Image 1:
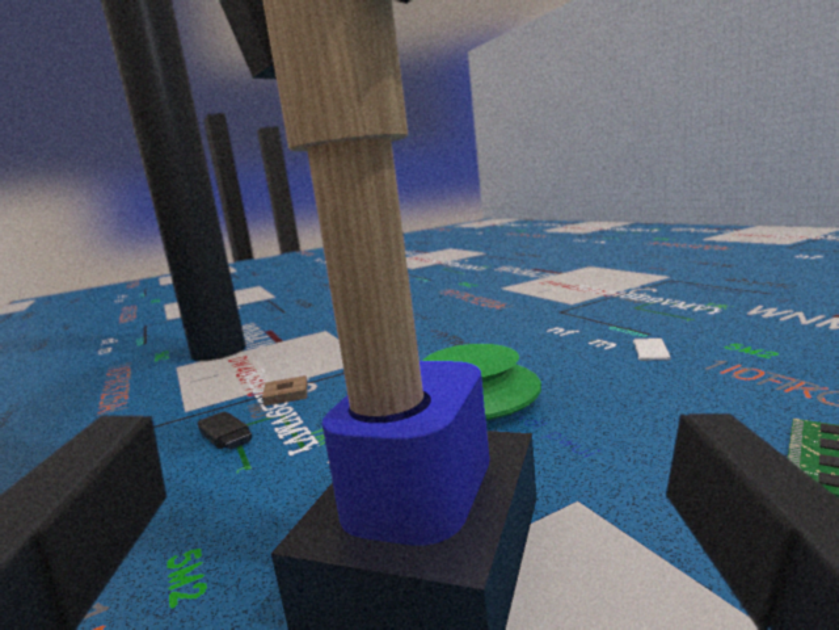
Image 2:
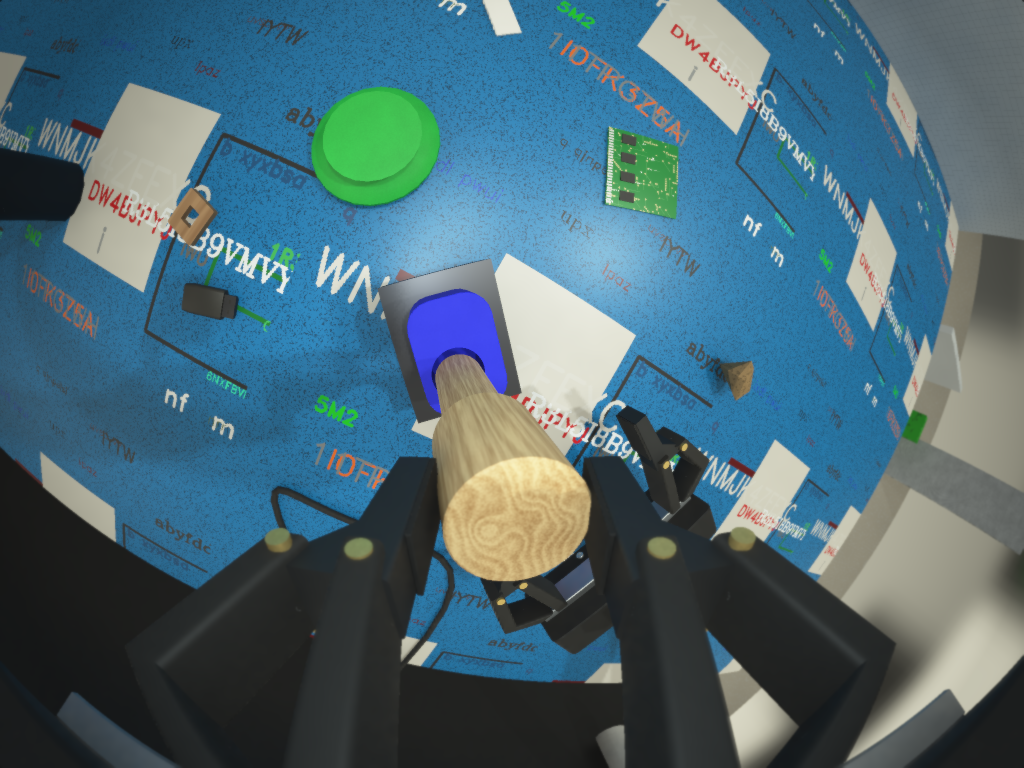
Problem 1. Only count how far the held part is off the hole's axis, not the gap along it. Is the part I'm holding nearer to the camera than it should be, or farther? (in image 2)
It's farther than it should be.
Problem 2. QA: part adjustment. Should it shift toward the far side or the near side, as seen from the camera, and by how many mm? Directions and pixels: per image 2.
Near side, 1.2 mm
